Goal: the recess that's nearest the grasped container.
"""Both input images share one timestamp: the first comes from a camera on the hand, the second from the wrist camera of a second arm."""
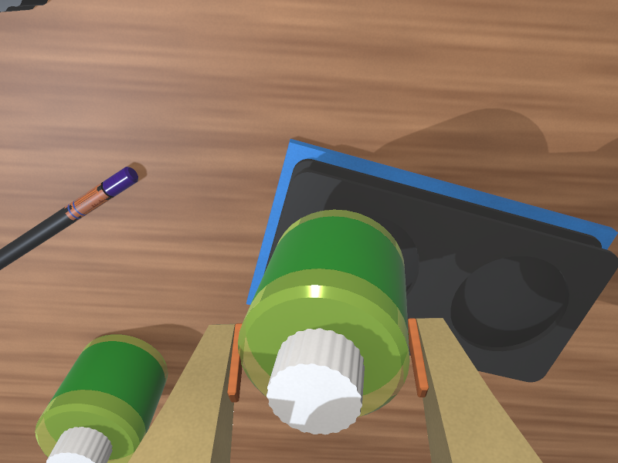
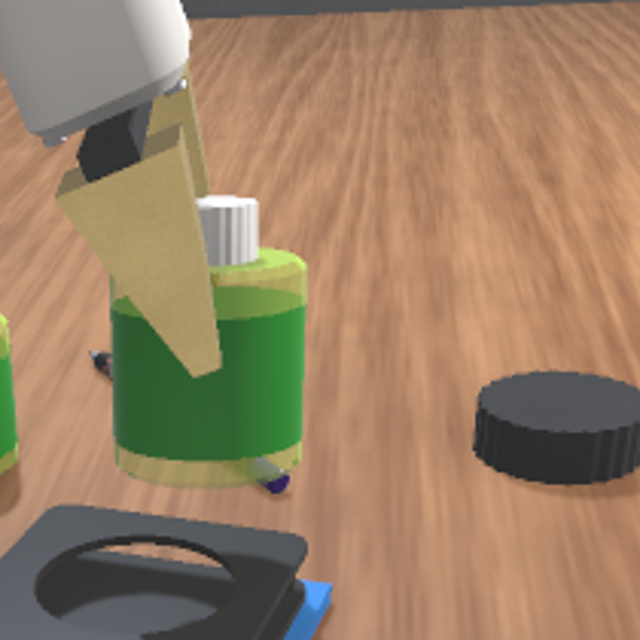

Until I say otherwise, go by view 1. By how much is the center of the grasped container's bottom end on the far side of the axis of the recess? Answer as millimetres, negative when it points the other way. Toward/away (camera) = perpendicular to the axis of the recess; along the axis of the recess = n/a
-18.3
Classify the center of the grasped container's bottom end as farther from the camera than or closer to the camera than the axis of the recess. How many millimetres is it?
closer, 18.3 mm
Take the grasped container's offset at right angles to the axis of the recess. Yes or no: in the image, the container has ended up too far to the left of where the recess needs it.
Yes
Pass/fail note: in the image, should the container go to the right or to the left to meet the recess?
To the right
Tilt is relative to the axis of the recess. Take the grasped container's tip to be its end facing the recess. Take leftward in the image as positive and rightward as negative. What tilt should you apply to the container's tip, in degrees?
8°
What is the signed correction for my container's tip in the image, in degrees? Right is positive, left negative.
-8°
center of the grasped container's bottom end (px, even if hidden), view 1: (338, 266)
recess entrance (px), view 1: (358, 269)
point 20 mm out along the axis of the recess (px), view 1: (363, 298)
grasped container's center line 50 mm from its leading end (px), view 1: (318, 372)
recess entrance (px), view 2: (134, 581)
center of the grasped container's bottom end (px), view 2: (207, 464)
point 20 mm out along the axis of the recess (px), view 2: (131, 505)
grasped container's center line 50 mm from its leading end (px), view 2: (207, 243)
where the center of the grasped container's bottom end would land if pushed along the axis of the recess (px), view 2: (208, 563)
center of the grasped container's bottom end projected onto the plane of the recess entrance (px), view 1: (335, 230)
